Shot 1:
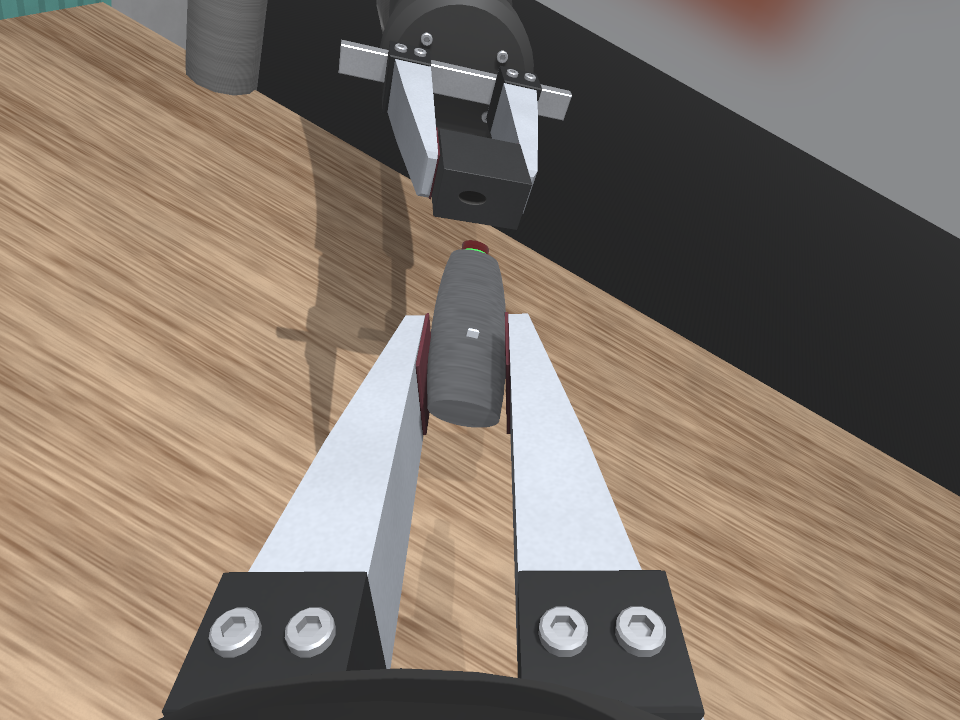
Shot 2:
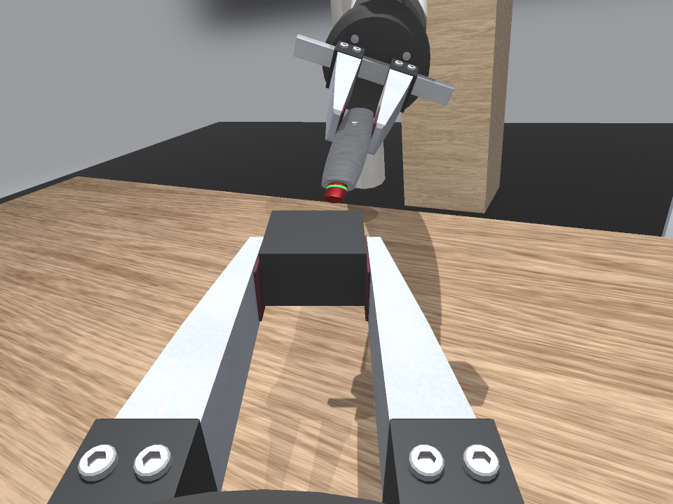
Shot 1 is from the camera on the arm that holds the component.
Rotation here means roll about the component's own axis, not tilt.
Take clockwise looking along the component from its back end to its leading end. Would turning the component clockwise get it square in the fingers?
No
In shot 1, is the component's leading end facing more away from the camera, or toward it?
Away
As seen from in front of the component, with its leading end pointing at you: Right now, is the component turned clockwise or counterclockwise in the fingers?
Counterclockwise
